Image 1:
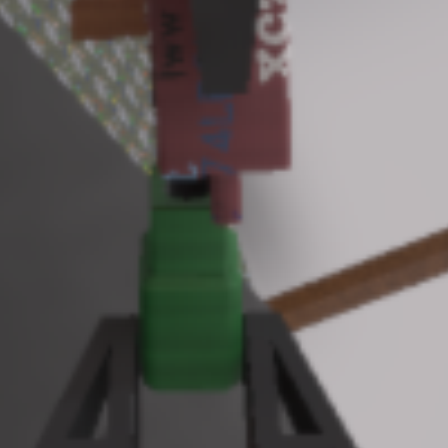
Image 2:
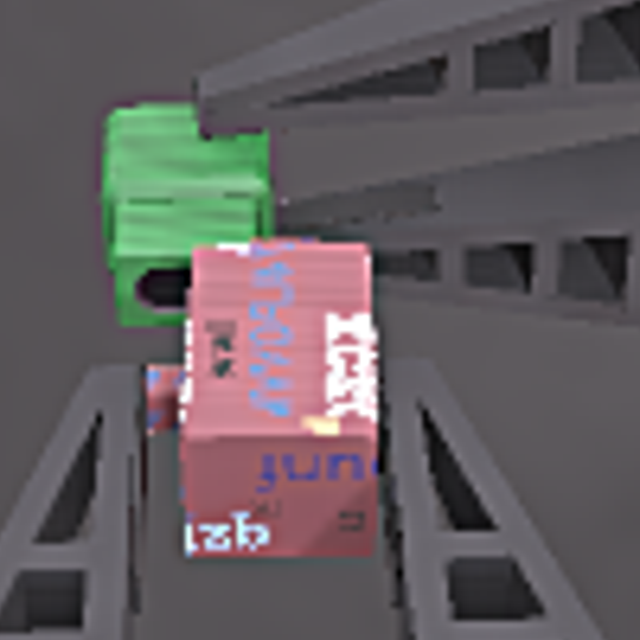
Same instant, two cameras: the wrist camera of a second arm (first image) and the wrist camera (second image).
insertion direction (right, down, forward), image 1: [0.04, 0.87, 0.49]
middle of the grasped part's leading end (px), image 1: (226, 212)
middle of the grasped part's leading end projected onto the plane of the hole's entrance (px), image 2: (282, 250)
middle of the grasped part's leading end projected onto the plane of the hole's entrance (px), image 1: (226, 214)
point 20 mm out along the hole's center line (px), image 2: (184, 433)
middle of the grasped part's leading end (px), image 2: (282, 252)

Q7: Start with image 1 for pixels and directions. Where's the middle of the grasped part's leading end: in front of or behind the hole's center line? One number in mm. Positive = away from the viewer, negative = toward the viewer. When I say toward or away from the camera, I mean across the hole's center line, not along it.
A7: -8.8

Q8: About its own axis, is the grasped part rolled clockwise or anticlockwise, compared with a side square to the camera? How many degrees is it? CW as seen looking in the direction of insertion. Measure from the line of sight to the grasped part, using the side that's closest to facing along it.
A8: Unclear from this view: somewhere between 20 degrees clockwise and 9 degrees anticlockwise. A closer look or another angle would help.

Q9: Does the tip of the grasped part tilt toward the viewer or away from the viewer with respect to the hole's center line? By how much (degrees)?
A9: 2 degrees toward
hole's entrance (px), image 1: (187, 182)
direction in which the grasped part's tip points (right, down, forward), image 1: [0.08, 0.89, 0.45]
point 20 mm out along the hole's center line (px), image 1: (184, 11)

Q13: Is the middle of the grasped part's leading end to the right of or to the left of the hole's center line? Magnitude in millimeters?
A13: 4.3 mm right
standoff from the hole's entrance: 0.3 mm
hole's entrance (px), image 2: (186, 290)
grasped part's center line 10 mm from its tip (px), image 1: (221, 124)

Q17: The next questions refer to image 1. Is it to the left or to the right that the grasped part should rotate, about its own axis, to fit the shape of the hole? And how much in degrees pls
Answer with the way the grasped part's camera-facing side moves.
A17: 0 degrees
